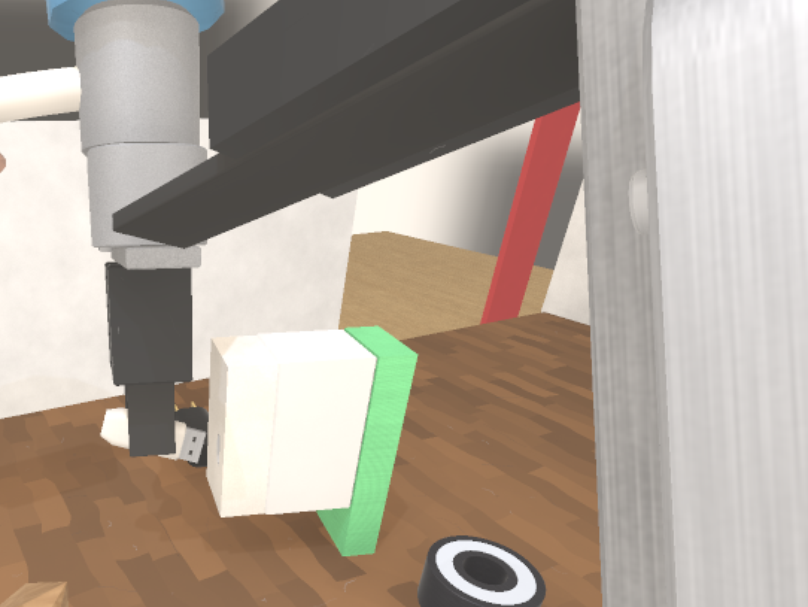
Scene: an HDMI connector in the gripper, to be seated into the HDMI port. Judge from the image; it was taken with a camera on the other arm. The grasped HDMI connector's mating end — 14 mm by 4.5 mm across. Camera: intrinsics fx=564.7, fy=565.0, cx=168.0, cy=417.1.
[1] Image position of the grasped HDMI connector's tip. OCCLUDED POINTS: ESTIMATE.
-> [201, 446]
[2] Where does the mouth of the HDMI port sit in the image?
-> [218, 448]
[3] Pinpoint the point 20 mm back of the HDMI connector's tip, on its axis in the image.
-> [157, 435]
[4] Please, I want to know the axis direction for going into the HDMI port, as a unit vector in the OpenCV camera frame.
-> [0.99, -0.07, 0.12]
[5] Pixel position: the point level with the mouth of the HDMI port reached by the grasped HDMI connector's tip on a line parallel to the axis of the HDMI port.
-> [218, 445]
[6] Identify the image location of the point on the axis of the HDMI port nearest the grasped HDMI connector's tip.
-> [201, 450]
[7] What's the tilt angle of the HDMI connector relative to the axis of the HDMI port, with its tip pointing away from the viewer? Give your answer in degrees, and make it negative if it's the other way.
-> 0
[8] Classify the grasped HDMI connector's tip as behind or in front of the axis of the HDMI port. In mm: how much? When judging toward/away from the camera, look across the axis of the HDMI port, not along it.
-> Unclear from this view: somewhere between 4 mm in front and 10 mm behind. I'd look again from closer, or from another side.
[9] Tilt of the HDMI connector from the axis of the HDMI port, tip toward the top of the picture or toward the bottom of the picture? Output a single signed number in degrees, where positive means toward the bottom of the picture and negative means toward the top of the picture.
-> 18
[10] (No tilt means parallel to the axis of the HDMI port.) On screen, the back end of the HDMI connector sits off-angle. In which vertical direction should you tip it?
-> Down
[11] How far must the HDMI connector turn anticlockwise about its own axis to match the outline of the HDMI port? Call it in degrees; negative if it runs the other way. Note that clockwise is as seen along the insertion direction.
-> -11
